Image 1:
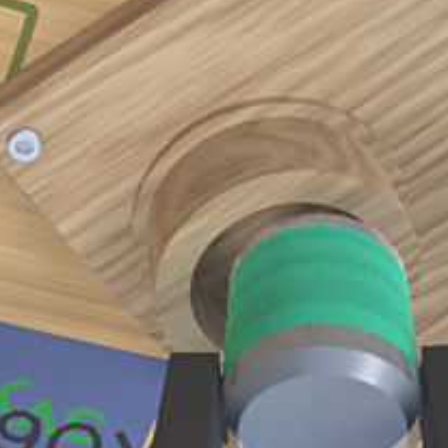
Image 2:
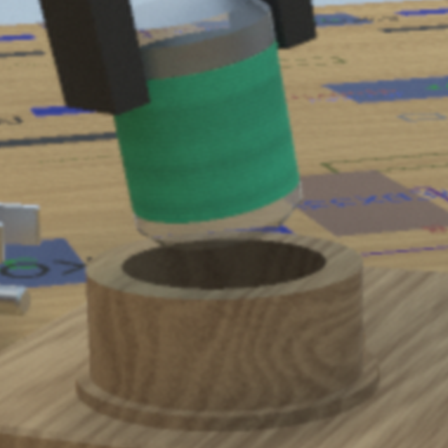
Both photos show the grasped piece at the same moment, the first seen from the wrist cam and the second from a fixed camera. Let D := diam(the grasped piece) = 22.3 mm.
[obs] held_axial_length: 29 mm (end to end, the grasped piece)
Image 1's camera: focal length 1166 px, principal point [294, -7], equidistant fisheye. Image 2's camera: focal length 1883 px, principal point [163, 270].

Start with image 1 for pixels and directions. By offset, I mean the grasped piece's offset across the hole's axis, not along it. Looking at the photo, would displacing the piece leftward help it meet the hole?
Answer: Yes
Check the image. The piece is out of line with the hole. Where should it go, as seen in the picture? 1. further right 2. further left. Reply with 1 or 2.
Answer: 2
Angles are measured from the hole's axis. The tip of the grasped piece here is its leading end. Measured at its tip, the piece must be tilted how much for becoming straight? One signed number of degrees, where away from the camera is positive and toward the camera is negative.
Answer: -3°
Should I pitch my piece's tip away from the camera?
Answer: No.
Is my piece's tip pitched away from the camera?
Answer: Yes.
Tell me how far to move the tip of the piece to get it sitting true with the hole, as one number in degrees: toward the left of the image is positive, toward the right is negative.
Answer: 10°
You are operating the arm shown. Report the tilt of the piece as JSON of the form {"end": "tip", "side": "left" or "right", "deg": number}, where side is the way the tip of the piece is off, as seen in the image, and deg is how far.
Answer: {"end": "tip", "side": "right", "deg": 10}
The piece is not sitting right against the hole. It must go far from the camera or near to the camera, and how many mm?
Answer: Far from the camera, by 3.3 mm.
